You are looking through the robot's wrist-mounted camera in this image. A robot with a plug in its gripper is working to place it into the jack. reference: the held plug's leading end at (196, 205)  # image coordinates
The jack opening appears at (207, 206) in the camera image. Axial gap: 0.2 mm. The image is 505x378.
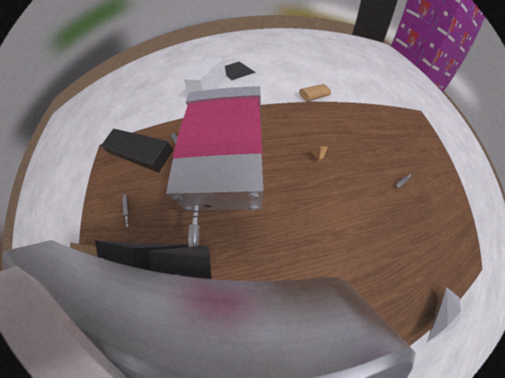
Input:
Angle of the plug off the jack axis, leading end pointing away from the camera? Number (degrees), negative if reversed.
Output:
-3
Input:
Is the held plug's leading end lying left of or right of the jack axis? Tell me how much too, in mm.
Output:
left, 7.4 mm
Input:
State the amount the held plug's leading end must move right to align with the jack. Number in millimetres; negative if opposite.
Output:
+7.4
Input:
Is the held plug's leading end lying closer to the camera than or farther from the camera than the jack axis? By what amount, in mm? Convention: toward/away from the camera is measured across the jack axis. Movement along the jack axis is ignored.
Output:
closer, 0.1 mm
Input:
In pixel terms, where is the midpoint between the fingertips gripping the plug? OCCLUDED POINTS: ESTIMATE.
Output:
(194, 249)
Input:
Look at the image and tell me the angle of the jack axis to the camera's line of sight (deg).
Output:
72°
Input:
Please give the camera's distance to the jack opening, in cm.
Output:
12.4 cm
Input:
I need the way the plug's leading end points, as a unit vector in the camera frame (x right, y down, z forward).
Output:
[0.00, -0.93, 0.37]
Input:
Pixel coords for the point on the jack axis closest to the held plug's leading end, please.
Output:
(207, 206)
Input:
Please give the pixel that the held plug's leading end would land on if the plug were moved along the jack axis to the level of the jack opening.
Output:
(196, 205)
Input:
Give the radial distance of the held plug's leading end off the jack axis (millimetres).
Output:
7.4 mm
